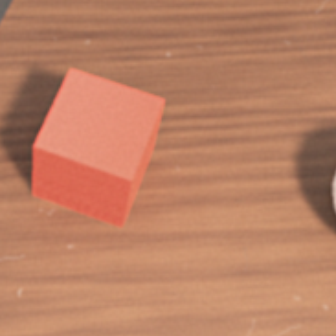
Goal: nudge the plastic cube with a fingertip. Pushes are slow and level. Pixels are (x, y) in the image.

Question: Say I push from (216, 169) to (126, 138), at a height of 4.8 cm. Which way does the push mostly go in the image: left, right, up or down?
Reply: left

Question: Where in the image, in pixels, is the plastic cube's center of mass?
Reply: (96, 148)

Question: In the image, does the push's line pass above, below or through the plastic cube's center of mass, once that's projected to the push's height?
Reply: Through it

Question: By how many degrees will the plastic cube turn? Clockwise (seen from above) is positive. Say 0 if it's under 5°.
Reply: 0
